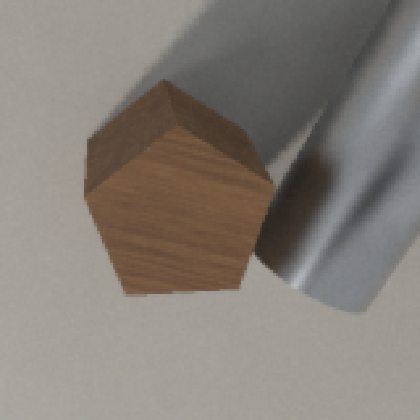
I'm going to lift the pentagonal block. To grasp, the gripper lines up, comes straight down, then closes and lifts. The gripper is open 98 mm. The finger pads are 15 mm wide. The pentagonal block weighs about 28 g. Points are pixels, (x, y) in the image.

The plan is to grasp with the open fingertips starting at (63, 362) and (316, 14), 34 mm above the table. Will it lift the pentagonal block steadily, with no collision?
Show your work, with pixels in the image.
Way in: clear.
The fingers overlap it by 8 mm from their tips.
Width at the pads: 38 mm
Once gripped, the pads press on it head-on.
Weight: about 28 g
Center of mass: (172, 186), 2 mm horizontally from the middle of where it's gripped
The pads can hold that.
Answer: Yes.
